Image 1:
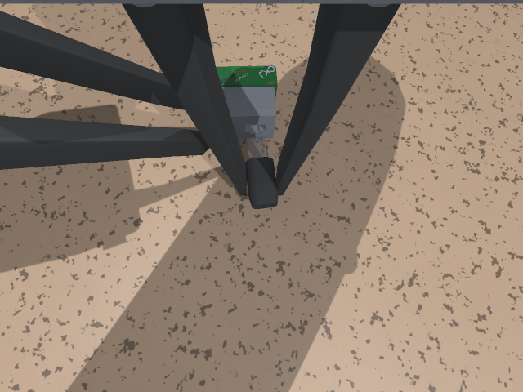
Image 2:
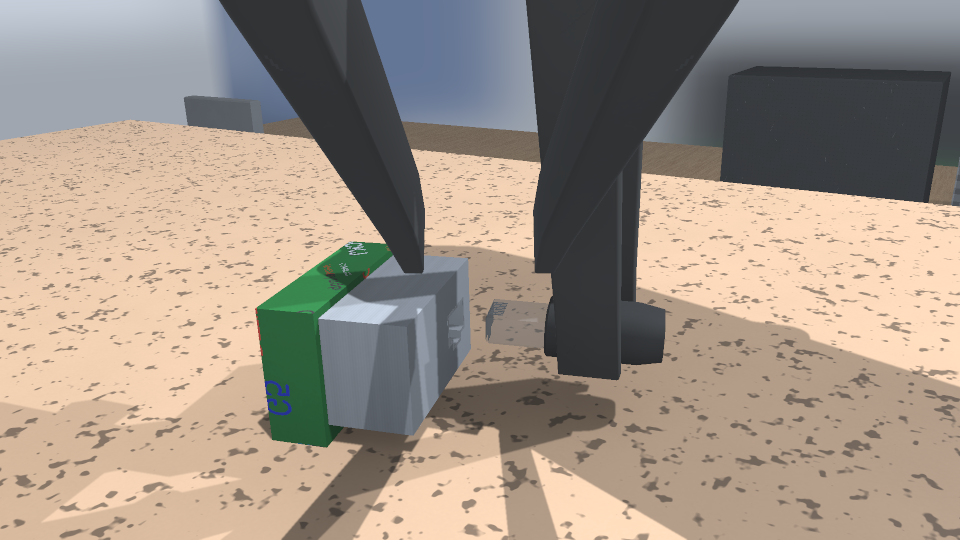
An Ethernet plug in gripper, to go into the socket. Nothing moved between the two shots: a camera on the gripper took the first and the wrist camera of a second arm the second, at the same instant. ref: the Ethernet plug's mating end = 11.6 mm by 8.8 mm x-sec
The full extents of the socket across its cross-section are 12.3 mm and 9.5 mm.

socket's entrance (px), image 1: (255, 128)
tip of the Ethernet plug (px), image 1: (256, 139)
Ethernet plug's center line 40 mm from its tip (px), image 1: (264, 200)
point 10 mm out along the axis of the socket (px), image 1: (256, 142)
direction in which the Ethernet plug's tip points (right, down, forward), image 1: [-0.12, -0.96, 0.26]
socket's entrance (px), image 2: (456, 322)
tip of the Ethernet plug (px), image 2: (489, 319)
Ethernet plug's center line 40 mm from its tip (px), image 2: (649, 334)
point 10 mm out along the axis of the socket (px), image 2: (493, 325)
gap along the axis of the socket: 9.0 mm
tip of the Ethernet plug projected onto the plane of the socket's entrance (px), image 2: (455, 316)
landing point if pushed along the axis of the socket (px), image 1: (255, 126)
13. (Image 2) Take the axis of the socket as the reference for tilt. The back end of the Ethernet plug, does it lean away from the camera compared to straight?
Yes
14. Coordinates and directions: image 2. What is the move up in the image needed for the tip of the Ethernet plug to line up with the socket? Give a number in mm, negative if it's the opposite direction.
-1.4
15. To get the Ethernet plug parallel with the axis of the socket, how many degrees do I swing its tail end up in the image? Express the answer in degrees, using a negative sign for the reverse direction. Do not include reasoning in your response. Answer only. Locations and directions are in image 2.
0
